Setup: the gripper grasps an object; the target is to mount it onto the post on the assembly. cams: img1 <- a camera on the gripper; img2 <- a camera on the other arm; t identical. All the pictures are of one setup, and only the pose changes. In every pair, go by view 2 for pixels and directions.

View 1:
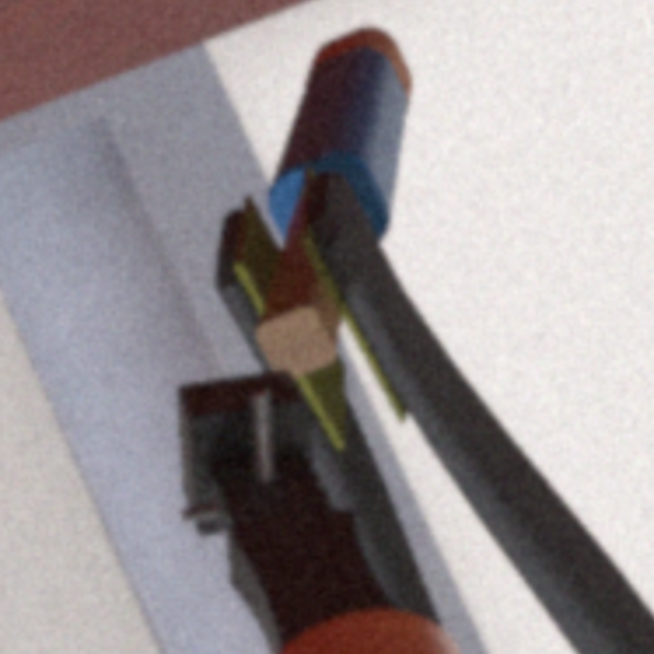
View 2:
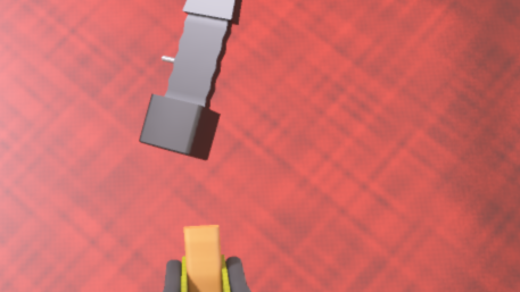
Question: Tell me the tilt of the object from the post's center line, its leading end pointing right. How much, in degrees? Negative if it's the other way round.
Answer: -19
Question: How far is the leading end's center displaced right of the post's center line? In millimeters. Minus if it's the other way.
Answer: -4
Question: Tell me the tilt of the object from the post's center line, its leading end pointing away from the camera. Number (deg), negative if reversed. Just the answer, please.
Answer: 0
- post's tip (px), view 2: (201, 226)
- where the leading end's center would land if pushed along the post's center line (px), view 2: (178, 228)

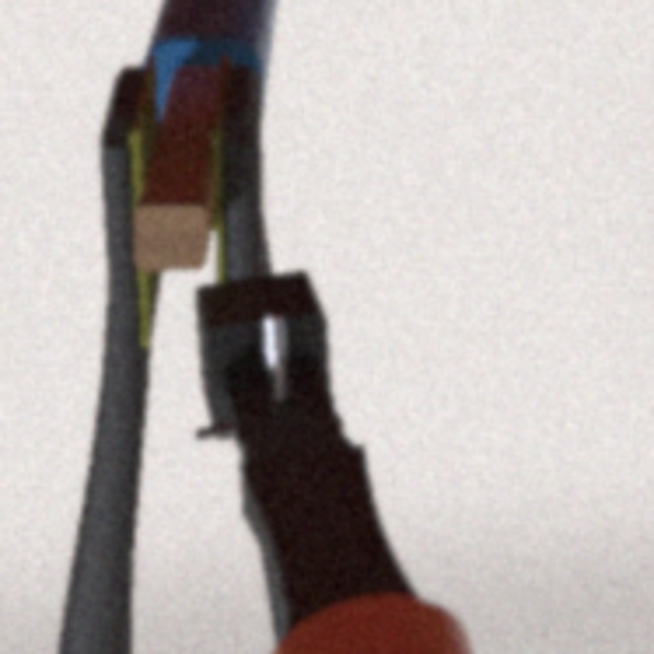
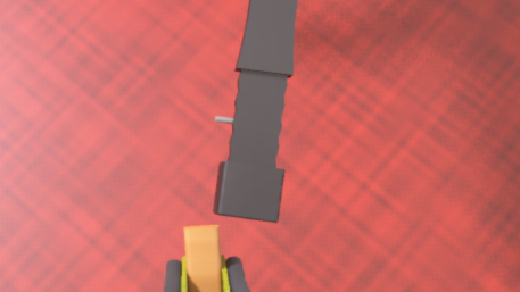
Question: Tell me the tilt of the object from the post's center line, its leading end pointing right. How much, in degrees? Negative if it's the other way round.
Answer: -11
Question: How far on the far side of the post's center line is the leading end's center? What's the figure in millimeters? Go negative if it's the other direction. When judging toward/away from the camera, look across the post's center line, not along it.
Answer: -8
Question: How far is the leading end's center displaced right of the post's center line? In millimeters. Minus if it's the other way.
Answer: 8
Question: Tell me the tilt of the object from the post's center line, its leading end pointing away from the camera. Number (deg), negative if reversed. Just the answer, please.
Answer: -2
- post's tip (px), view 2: (201, 226)
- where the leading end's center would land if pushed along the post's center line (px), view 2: (244, 227)

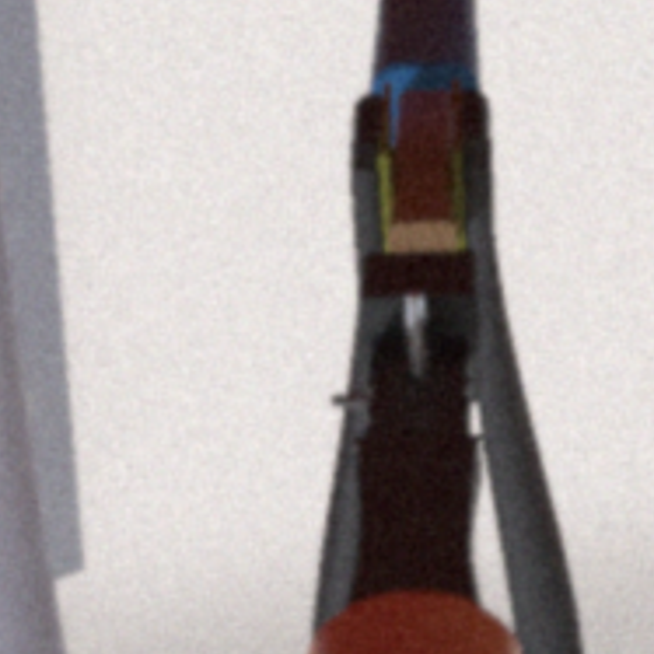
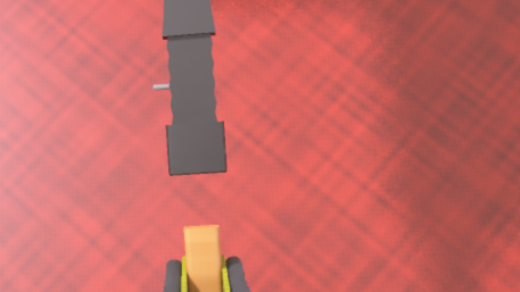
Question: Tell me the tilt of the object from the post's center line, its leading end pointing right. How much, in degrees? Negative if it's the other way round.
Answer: 0
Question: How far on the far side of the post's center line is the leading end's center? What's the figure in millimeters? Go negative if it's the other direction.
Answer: 0
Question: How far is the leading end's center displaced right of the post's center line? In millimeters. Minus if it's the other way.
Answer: 0
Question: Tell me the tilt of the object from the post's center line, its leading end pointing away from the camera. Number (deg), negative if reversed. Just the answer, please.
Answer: 0
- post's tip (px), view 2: (201, 226)
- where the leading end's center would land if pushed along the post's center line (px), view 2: (201, 226)
